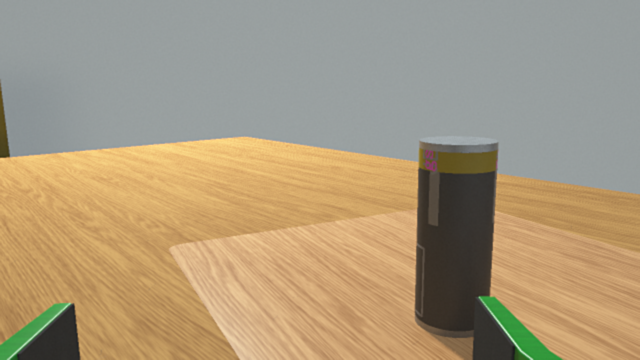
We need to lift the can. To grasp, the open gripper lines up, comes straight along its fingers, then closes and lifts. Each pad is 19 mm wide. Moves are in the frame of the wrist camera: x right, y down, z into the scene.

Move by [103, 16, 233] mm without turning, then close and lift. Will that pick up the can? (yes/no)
yes

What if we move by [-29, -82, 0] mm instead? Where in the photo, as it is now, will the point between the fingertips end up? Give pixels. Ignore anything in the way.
[162, 10]

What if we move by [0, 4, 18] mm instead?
[282, 329]

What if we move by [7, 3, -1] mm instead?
[305, 347]

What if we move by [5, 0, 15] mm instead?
[299, 319]
